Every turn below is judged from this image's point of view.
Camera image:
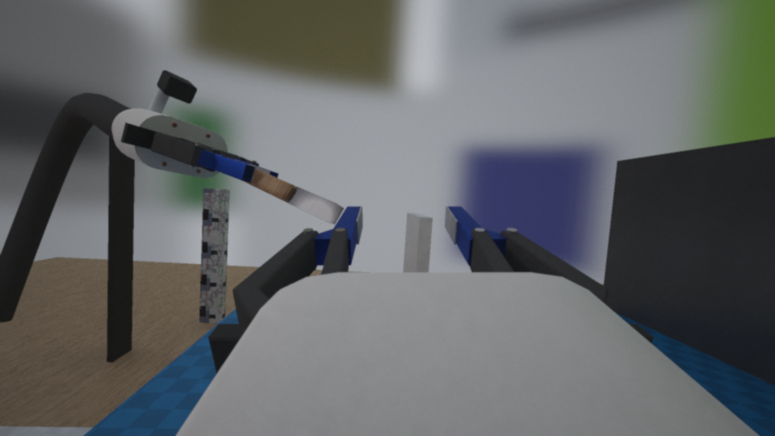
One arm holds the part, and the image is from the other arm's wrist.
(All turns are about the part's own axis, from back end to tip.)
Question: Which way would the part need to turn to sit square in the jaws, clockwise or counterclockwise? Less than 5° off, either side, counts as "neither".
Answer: counterclockwise
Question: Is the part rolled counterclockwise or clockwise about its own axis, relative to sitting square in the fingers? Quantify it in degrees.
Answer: 18° clockwise
